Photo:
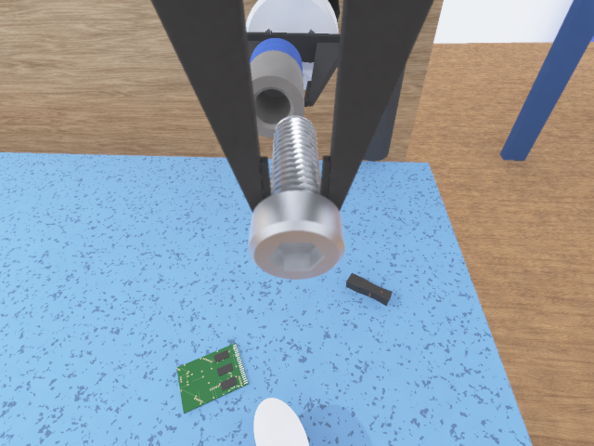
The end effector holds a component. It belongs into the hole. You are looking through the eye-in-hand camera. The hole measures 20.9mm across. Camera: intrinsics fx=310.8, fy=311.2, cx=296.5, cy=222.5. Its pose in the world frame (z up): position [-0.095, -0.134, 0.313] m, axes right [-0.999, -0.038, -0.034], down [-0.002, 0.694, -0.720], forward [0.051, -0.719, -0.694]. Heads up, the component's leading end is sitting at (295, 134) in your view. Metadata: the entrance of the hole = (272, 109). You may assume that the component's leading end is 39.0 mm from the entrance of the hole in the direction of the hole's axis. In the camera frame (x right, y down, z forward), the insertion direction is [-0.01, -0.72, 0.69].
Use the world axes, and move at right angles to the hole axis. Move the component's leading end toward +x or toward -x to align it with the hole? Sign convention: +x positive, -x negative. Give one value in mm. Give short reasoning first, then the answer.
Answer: Move to the right ≈ -12.2 mm, along [-0.99, -0.05, -0.11]
Move further from the camera ≈ 8.1 mm, along [0.12, -0.03, -0.99]
x: -12.2 × -0.99 + 8.1 × 0.12 = 13.0 mm
=> 13.0
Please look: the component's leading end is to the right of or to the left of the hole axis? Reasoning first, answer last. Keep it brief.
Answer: Tip at (295, 134), hole at (272, 109)
Gap along the axis ≈ 39.0 mm
Pushed straight in, it lands at (294, 96)
Its miss has a component of 22.0 px to the right
Scale that way ≈ 1.8 px/mm
Offset = 22.0 / 1.8 = 12.2 mm
=> right
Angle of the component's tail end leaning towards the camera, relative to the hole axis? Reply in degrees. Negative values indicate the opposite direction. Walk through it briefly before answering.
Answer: Tip at (295, 134)
50 mm back along its center line: (296, 213)
If it were straight, that would be at (295, 208)
The difference has a component of 5.1 px further from the camera
At about 2.05 px/mm, that's 5.1 / 2.05 = 2.5 mm
Its tail end leans asin(2.5 / 50) = 3° that way, so its tip points nearer to the camera
=> -3
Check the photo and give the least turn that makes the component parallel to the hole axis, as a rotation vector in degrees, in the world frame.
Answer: [3, 0, 0]
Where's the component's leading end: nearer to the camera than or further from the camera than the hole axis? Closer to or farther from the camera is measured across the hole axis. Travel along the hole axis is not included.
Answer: nearer
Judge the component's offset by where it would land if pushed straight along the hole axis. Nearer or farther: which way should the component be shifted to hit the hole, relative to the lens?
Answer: Farther
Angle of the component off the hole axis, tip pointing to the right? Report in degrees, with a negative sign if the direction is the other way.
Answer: 0
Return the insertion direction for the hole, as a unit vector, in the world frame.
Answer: [0.04, -1.00, 0.04]
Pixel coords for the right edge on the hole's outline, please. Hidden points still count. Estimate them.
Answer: (290, 110)
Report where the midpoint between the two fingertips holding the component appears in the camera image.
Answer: (296, 223)
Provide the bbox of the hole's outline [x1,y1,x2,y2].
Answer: [253, 90, 290, 126]
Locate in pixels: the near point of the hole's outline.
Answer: (272, 90)
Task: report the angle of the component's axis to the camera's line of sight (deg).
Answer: 33°
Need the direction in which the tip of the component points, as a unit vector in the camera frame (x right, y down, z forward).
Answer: [-0.01, -0.75, 0.66]
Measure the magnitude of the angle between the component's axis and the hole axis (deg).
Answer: 3°
